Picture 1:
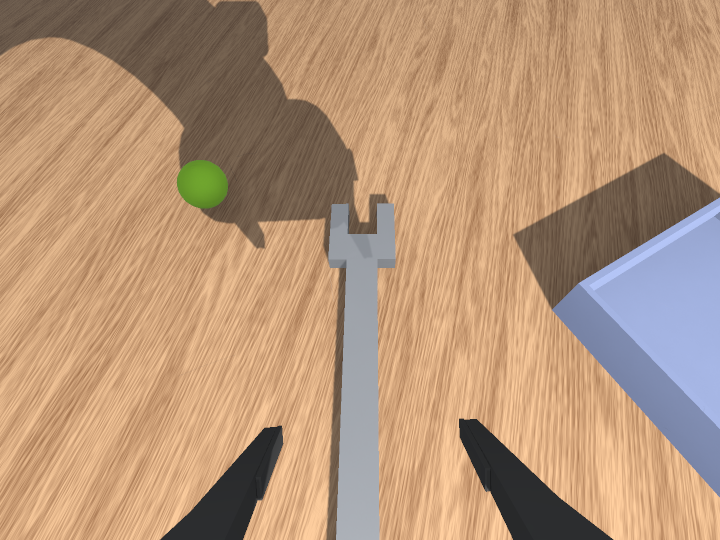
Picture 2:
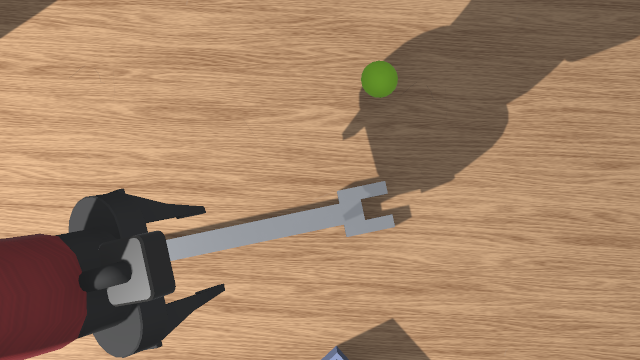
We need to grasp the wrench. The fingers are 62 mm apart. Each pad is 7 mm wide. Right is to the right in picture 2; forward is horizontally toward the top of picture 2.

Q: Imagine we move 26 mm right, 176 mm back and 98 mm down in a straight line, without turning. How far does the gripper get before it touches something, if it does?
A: About 154 mm
